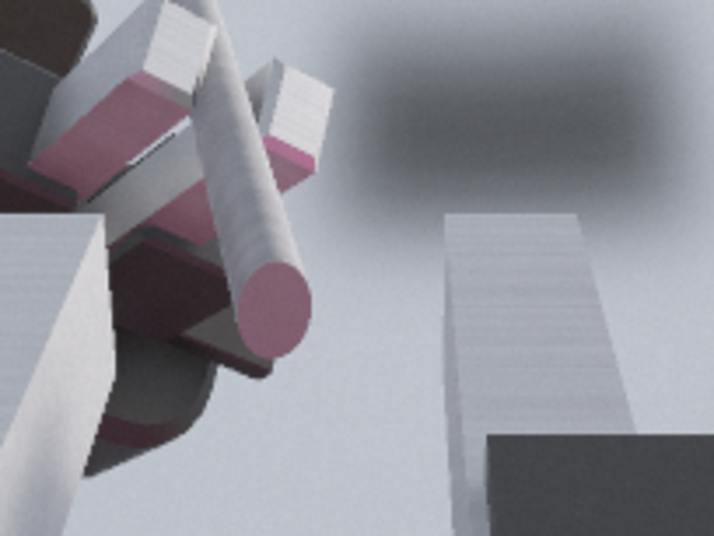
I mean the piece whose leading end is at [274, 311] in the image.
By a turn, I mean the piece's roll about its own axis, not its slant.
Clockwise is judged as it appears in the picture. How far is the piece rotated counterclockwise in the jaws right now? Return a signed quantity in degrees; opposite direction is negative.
+31
